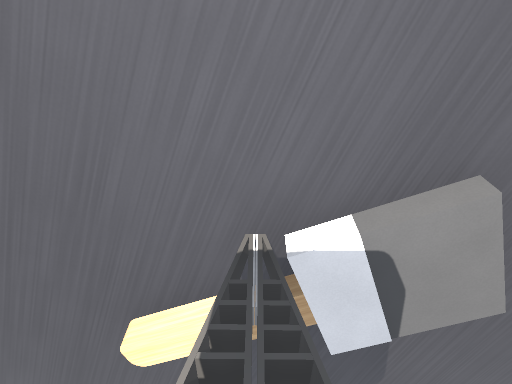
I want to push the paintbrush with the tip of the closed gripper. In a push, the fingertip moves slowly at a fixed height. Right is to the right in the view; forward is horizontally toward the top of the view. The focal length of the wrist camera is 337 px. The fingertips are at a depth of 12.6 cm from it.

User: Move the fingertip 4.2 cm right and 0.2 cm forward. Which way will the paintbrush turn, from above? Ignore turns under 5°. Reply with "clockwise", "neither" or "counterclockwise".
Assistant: clockwise

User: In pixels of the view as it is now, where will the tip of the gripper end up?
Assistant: [369, 237]
